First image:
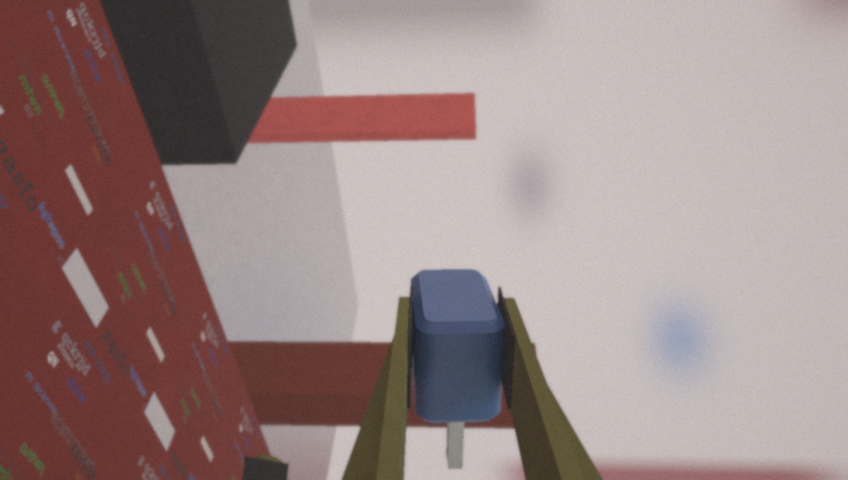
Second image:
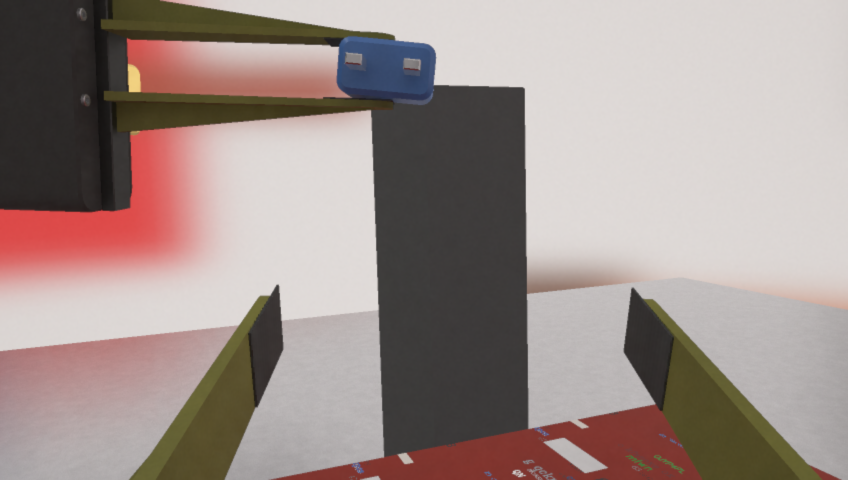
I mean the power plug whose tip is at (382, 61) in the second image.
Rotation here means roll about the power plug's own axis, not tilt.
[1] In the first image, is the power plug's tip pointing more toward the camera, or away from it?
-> away
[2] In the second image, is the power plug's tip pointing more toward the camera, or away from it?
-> toward
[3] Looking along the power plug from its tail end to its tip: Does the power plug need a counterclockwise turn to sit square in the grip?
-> no
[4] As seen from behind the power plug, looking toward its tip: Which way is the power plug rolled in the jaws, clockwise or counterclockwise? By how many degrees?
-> 4° counterclockwise
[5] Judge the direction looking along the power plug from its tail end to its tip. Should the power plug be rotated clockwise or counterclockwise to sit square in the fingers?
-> clockwise
